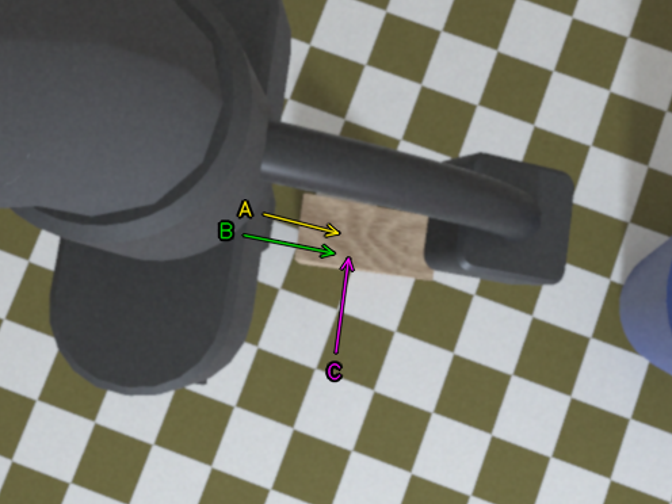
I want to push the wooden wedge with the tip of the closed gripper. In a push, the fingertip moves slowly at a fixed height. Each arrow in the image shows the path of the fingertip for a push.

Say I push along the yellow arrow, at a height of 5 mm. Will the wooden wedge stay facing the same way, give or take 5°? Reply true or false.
true

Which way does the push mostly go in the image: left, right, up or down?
right

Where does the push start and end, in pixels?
From (263, 214) to (337, 233)
